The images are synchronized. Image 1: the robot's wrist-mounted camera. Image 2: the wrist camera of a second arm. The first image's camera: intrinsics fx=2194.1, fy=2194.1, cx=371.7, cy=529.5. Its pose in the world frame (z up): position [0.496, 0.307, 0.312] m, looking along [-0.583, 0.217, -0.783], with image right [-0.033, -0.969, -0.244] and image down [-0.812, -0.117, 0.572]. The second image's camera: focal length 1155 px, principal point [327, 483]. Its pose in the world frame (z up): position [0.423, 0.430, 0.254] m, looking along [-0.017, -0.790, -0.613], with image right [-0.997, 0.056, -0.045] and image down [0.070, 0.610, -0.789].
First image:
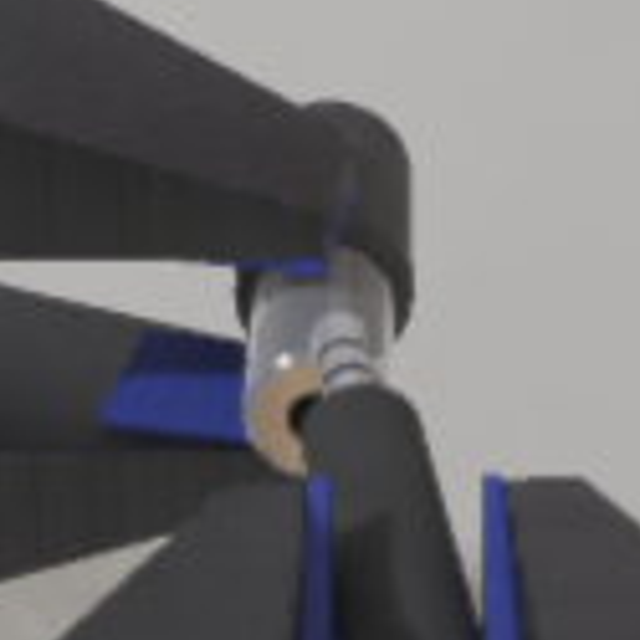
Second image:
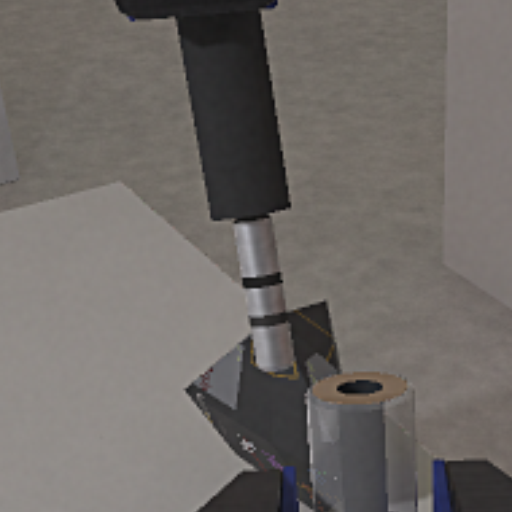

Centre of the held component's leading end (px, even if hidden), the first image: [337, 334]
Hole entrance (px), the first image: [317, 418]
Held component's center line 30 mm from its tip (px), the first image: [395, 582]
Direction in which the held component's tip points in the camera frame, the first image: [-0.11, -0.50, 0.86]
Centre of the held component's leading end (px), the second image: [276, 368]
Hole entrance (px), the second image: [360, 387]
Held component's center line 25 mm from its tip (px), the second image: [229, 83]
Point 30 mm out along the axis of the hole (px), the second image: [343, 35]
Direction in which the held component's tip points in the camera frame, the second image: [0.15, 0.94, 0.29]
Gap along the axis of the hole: 2 mm
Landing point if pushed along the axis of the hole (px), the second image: [278, 387]
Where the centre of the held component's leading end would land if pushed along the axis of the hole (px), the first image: [338, 319]

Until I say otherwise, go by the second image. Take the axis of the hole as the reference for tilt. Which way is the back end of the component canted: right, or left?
It's canted left.

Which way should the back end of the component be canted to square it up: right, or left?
It should be canted right.

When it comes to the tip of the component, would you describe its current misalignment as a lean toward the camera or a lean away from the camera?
Toward

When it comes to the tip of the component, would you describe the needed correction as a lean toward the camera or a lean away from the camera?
Away

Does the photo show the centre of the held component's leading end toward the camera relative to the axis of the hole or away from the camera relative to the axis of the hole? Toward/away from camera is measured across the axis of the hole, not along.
Away

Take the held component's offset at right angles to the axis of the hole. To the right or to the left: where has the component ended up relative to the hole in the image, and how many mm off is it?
To the left, 7 mm

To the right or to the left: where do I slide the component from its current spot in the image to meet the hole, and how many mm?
To the right, 7 mm
